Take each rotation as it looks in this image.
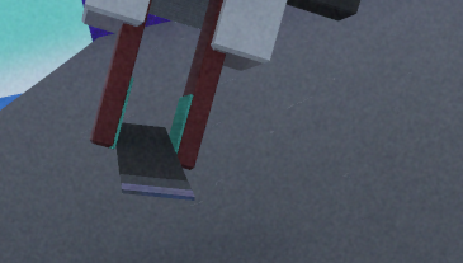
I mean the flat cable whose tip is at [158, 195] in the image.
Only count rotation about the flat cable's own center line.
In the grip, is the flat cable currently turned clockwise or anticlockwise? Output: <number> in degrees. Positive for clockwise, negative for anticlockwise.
-9
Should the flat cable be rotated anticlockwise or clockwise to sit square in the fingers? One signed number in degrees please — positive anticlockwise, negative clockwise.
-9
